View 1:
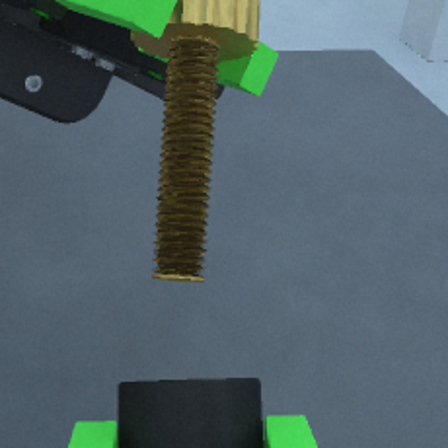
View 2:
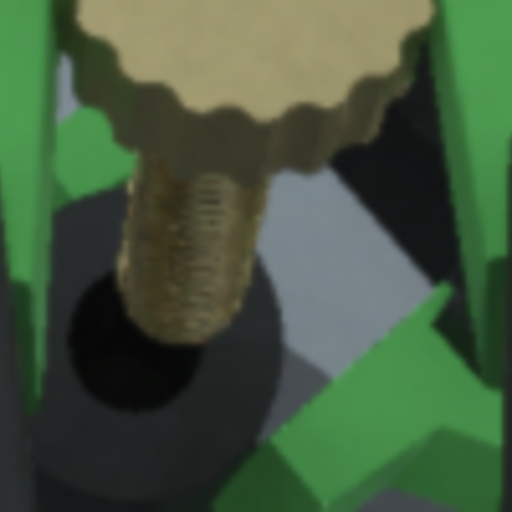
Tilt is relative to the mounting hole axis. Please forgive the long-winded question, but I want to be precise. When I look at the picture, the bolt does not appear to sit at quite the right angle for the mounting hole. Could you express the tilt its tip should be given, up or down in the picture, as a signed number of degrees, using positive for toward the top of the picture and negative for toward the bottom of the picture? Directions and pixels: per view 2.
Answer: +7°
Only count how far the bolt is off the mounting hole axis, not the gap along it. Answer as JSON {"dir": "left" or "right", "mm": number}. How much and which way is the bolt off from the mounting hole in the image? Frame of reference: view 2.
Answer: {"dir": "right", "mm": 2.5}
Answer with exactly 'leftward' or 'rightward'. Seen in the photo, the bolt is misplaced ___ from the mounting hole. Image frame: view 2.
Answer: rightward
